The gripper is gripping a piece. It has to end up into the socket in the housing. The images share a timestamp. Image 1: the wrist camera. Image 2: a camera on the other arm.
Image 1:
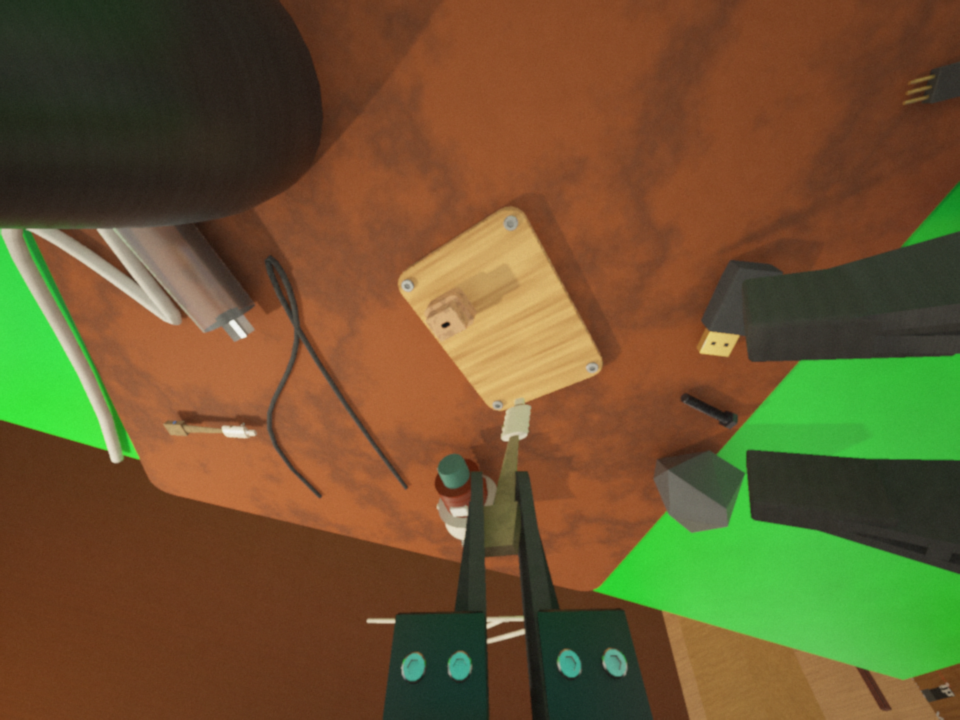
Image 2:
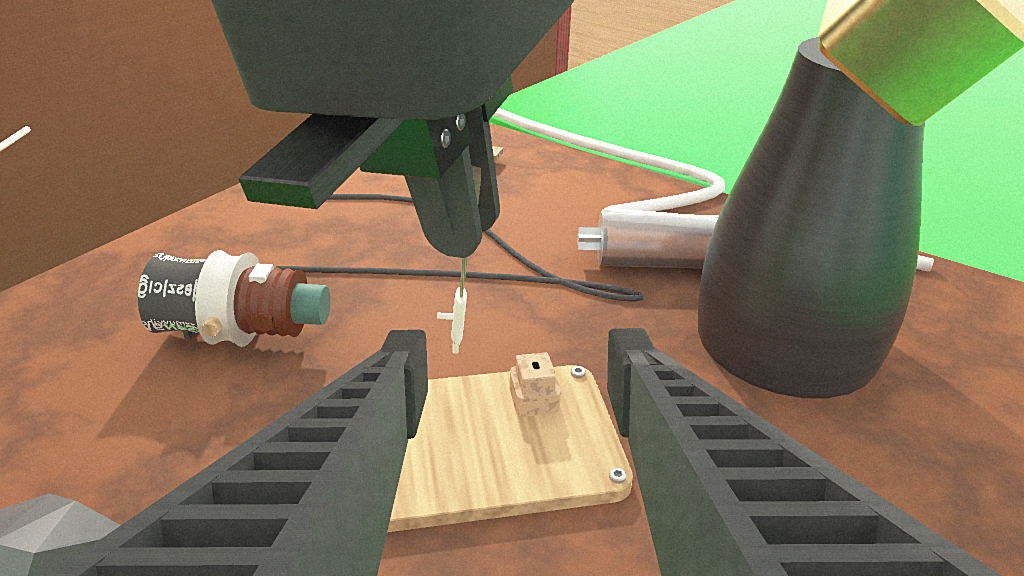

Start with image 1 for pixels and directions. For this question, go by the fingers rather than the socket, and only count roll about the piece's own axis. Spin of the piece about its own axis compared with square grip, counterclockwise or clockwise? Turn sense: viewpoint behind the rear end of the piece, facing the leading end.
counterclockwise
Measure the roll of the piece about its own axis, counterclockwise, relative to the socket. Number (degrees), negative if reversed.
-8
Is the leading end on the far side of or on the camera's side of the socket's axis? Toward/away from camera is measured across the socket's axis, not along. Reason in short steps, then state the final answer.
Image 1: leading end at (519, 400), socket at (445, 325)
Image 2: leading end at (455, 349), socket at (535, 365)
Let g be the gap along the axis, d the offset away from image 1's camera, and s the offset to the right in image 1
s ≈ 34.0 mm
In image 1 it looks 15.2 mm out along the axis: 0.52 g + 0.83 d - 0.18 s = 15.2
In image 2 it looks 3.3 mm out along the axis: 0.77 g + 0.3 d - 0.57 s = 3.3
Solving: g = 25.7 mm, d = 9.6 mm
Answer: far side
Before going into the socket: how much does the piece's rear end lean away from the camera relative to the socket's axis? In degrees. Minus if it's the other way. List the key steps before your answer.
If it were straight, the piece would be seen about 40° from end-on
It's seen about 36° from end-on
Its rear end leans 40 - 36 = 4° towards the camera, so its leading end points away from the camera
Answer: -4
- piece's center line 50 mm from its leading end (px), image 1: (501, 516)
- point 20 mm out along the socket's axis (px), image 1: (435, 351)
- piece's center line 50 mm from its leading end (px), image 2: (470, 202)
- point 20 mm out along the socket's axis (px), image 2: (538, 319)
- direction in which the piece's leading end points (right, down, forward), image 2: [-0.12, 0.84, 0.53]
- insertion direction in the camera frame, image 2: [-0.02, 0.83, 0.56]
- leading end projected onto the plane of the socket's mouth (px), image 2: (456, 412)
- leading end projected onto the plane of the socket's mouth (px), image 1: (521, 360)
